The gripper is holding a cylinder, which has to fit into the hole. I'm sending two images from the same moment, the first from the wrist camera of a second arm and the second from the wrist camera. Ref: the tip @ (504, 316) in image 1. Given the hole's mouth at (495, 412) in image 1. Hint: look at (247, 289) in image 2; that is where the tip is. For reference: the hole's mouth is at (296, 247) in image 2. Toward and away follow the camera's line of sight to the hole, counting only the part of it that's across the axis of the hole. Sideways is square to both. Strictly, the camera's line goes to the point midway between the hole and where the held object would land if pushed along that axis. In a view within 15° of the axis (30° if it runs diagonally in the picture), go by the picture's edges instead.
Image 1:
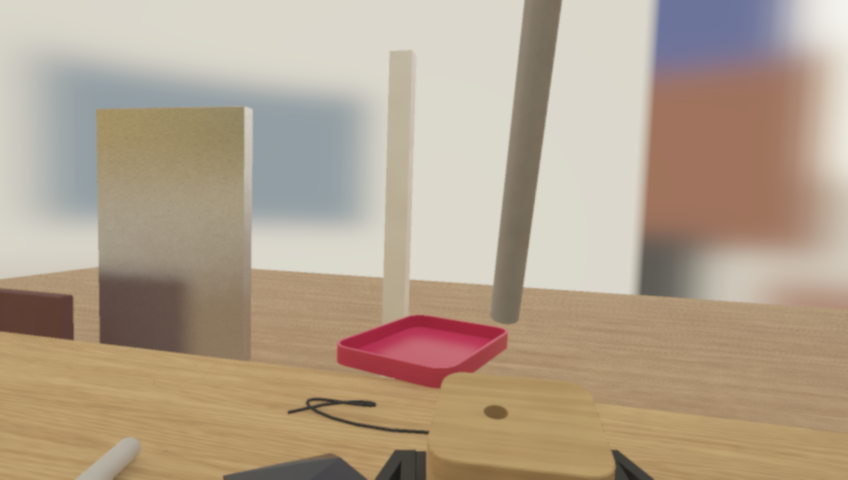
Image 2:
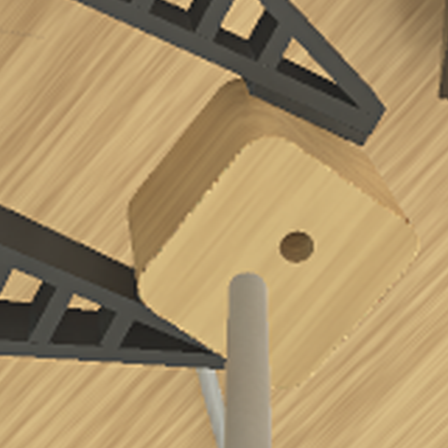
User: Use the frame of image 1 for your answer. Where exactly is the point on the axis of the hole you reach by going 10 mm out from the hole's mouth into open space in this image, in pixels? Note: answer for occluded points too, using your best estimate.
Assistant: (498, 362)
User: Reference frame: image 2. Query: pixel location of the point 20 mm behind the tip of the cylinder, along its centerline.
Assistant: (247, 383)
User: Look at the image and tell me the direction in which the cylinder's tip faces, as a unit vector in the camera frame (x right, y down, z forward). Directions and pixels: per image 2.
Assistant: [0.17, -0.25, 0.95]
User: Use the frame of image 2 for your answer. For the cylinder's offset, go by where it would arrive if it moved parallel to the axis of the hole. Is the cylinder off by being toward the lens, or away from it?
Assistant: Toward the lens, 10.0 mm.
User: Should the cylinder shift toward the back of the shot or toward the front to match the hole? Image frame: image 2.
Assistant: Toward the back
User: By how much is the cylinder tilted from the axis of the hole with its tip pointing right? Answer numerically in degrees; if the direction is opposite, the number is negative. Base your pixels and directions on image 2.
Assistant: 8
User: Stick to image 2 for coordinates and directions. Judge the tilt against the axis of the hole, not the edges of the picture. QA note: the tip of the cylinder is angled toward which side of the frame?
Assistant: Right
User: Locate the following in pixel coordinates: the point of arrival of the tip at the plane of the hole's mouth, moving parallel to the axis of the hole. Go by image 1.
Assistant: (498, 457)
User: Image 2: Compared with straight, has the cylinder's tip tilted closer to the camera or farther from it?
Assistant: Farther from the camera.
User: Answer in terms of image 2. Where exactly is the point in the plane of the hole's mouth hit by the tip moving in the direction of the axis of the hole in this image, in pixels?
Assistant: (219, 200)
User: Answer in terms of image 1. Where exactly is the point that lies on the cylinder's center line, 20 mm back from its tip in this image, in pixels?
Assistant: (520, 184)
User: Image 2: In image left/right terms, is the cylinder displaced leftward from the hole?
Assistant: Yes
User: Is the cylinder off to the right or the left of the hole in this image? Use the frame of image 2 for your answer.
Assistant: The left
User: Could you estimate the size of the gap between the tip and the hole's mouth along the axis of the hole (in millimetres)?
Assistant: 23.8
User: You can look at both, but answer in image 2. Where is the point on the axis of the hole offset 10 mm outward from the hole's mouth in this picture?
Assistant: (312, 284)
